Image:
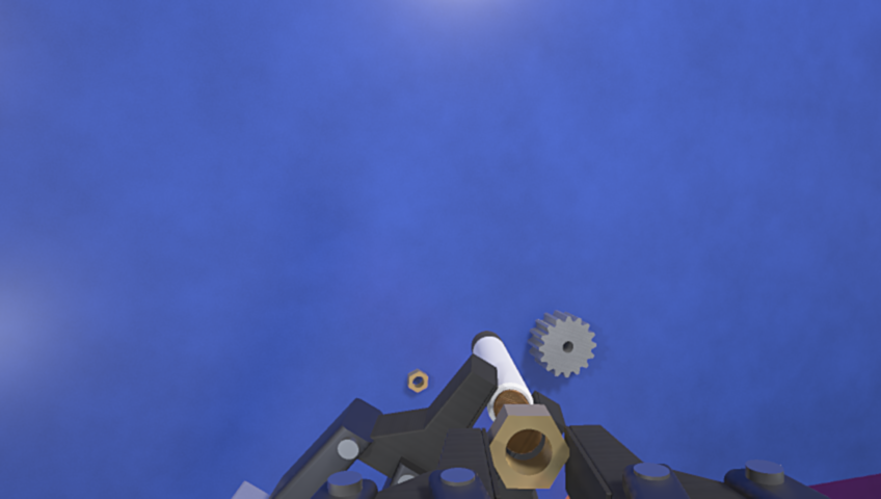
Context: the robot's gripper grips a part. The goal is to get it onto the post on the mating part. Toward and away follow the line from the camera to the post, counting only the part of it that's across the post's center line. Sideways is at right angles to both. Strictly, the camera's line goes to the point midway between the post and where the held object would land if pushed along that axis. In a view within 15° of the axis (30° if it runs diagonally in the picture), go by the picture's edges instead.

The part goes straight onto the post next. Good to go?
Yes. It's lined up and straight, so push it straight on.
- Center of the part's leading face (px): [523, 438]
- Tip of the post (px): [521, 434]
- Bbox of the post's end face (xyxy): [501, 414, 541, 454]
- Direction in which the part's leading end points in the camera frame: [0.00, -0.04, 1.00]
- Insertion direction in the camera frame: [0.00, -0.03, 1.00]
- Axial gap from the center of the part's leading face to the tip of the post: 1.9 mm
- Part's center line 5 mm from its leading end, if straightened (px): [527, 448]
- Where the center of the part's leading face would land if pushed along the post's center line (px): [521, 434]
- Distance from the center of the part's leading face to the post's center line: 0.0 mm
